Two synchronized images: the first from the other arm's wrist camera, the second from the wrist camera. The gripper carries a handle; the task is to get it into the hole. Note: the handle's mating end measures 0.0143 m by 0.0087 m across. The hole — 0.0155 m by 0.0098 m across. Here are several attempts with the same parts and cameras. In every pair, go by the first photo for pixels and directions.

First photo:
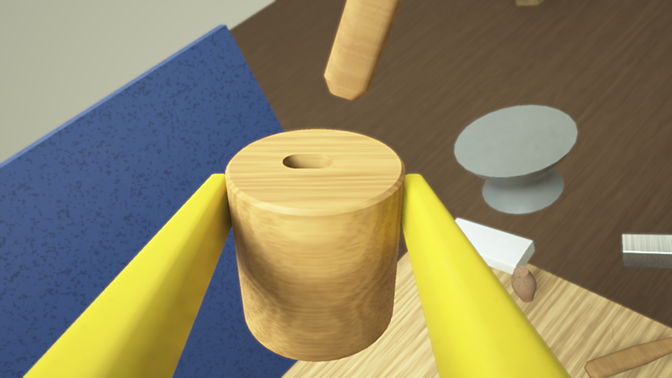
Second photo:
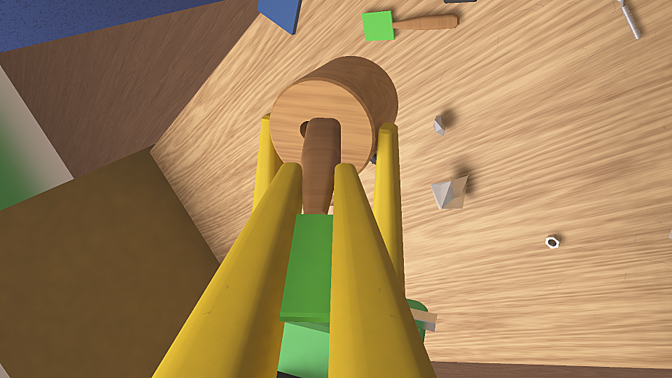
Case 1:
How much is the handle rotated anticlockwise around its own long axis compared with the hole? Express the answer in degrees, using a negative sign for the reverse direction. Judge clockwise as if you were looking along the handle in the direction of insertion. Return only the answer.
0
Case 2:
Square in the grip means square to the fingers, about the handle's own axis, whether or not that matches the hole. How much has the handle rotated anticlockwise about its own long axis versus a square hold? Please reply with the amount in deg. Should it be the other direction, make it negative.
0
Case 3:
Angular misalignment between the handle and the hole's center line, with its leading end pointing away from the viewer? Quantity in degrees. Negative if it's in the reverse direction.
1
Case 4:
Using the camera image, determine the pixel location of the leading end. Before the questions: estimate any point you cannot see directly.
[343, 94]
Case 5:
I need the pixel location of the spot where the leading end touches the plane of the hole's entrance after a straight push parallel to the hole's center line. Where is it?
[342, 146]
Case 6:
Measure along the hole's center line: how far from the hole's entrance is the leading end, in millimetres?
17.2 mm

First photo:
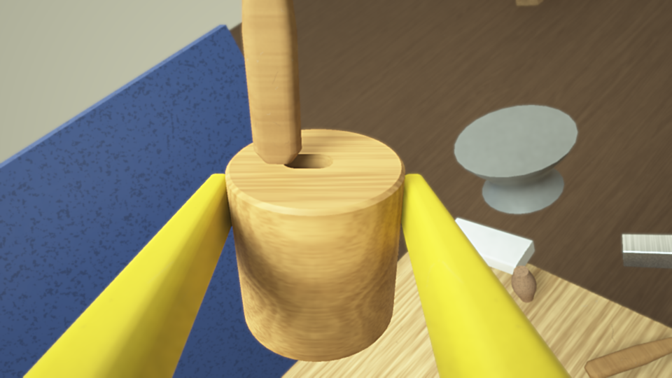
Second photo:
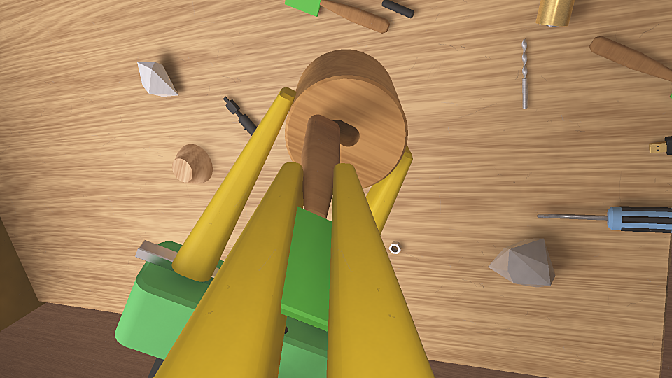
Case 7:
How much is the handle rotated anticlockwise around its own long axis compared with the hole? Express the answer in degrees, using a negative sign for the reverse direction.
-1
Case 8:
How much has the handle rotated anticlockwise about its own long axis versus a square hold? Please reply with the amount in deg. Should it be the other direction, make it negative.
-26
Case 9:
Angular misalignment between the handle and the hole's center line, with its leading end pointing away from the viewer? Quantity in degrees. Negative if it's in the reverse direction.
0
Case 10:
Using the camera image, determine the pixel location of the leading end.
[278, 160]
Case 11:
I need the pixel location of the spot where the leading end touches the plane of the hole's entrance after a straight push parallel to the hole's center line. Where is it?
[278, 160]
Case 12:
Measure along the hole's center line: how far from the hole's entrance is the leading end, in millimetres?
0.2 mm
